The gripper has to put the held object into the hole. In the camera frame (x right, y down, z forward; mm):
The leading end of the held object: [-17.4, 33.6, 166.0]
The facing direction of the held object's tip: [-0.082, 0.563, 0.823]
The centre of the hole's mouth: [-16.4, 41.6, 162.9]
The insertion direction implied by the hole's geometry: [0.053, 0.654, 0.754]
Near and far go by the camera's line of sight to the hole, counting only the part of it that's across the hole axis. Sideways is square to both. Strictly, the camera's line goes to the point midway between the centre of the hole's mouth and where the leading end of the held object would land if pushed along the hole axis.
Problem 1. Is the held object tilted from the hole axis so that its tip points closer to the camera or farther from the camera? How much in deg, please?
farther, 9 degrees
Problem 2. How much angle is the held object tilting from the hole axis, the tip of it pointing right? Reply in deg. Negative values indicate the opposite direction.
-5
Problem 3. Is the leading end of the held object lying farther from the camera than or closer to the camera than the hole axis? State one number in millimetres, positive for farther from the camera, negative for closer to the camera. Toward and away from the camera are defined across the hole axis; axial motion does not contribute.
7.9
